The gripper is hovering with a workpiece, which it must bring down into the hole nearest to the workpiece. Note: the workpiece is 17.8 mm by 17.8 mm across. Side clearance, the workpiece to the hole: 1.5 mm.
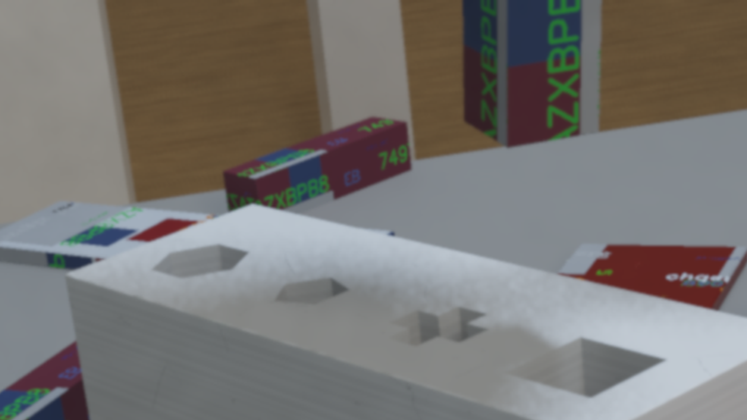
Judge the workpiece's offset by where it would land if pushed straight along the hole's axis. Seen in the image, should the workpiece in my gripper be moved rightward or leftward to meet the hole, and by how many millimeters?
Rightward, 7 mm
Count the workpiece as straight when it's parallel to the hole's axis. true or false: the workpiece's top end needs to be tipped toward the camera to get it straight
false
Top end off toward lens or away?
toward
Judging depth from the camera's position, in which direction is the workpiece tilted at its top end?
Toward the camera's position
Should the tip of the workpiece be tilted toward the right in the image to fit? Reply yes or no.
yes
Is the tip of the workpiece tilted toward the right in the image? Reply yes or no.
no
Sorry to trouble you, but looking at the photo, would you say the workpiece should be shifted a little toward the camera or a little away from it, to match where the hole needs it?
toward
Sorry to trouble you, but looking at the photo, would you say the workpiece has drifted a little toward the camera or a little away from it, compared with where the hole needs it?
away
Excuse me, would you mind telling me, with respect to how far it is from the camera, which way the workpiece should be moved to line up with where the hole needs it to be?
Nearer the camera
